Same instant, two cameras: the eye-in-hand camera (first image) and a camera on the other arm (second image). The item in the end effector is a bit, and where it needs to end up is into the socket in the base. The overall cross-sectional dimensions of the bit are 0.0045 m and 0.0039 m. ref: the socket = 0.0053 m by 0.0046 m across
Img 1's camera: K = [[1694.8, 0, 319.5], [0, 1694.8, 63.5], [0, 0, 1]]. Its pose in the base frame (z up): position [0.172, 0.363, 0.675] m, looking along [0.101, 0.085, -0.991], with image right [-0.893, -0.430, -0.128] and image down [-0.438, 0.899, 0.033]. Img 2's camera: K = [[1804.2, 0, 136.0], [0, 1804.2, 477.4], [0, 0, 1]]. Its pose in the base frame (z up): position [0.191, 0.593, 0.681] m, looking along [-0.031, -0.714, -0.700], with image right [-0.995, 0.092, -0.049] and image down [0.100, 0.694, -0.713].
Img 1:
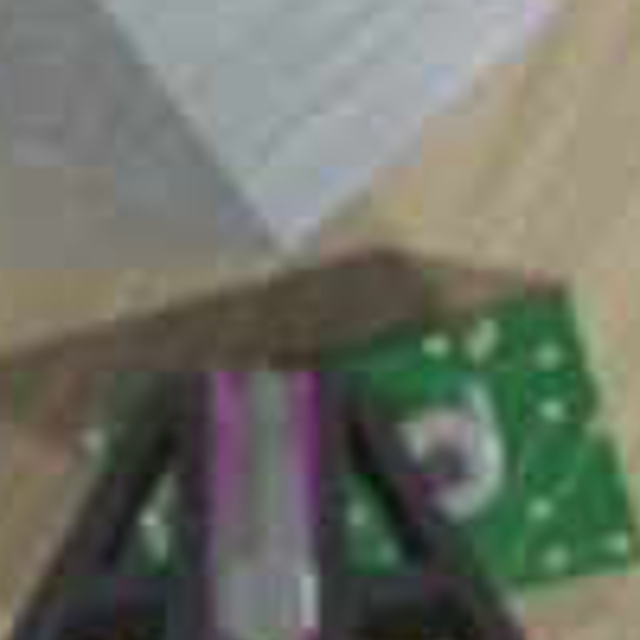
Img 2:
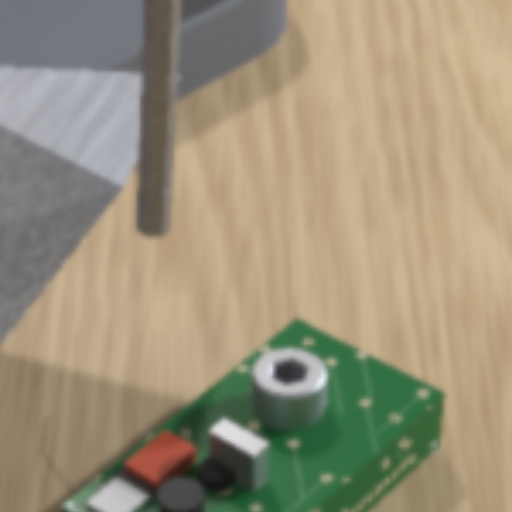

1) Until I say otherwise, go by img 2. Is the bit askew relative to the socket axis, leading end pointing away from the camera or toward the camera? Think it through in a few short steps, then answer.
If it were straight, the bit would be seen about 53° from end-on
It's seen about 64° from end-on
Its rear end leans 64 - 53 = 11° away from the camera, so its leading end points toward the camera
So: toward
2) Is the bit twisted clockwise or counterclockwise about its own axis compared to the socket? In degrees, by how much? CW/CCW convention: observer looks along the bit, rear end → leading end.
Unclear from this view: probably between 40° clockwise and 8° clockwise. I'd look again from closer, or from another side.
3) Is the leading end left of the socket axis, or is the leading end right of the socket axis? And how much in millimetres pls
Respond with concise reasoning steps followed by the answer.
Leading end at (153, 231), socket at (288, 371)
Gap along the axis ≈ 22.4 mm
Pushed straight in, it lands at (159, 361)
Its miss has a component of 128.7 px left
Scale that way ≈ 7.19 px/mm
Offset = 128.7 / 7.19 = 17.9 mm
So: 17.9 mm left
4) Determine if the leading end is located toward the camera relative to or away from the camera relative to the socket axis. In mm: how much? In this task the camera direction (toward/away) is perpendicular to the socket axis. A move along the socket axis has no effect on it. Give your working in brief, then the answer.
Img 2: leading end at (153, 231), socket at (288, 371)
Img 1: leading end at (260, 392), socket at (441, 468)
Let g be the gap along the axis, d the offset away from img 2's camera, and s the offset to the right in img 2
s ≈ -17.9 mm
In img 2 it looks 18.1 mm out along the axis: 0.75 g + 0.66 d + 0.03 s = 18.1
In img 1 it looks -2.5 mm out along the axis: 0.27 g - 0.9 d + 0.34 s = -2.5
Solving: g = 22.4 mm, d = 2.7 mm
So: 2.7 mm away
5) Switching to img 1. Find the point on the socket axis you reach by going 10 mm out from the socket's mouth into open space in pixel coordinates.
(435, 498)
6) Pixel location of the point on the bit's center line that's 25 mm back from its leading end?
(260, 433)
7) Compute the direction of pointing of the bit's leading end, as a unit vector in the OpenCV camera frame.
[-0.04, 0.08, 1.00]
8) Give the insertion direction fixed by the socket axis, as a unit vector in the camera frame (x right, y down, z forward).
[0.13, -0.03, 0.99]
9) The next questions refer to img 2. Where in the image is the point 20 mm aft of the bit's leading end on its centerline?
(159, 86)
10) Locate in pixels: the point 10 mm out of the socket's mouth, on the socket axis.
(289, 315)
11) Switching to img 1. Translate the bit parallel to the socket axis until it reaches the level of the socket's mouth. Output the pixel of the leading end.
(298, 340)
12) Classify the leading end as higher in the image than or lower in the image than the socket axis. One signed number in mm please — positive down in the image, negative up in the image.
-11.9
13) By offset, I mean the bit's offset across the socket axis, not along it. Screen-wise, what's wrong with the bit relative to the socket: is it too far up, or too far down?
It's too far up on the screen.
